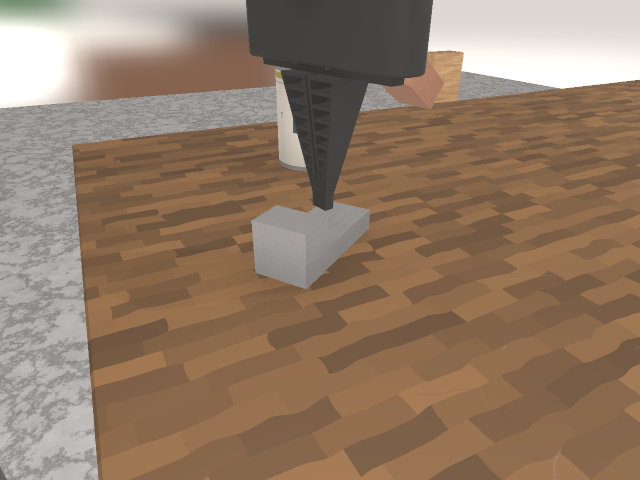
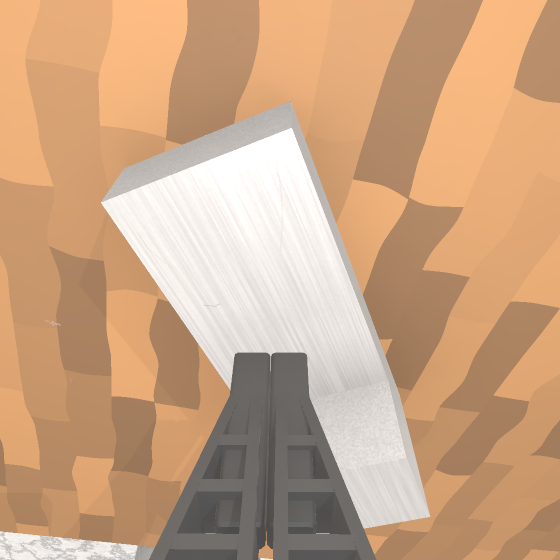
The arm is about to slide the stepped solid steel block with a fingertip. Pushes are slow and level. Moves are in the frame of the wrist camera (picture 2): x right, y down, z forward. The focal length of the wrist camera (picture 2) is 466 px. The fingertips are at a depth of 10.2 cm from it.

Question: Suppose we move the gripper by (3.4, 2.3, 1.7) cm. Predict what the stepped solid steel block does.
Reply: It slides, and turns clockwise by about 10° (seen from above).

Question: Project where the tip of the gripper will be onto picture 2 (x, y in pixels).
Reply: (406, 443)

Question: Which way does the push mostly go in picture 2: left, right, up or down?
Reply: right

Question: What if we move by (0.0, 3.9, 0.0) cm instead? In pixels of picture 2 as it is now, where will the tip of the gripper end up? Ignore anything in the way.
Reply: (271, 544)
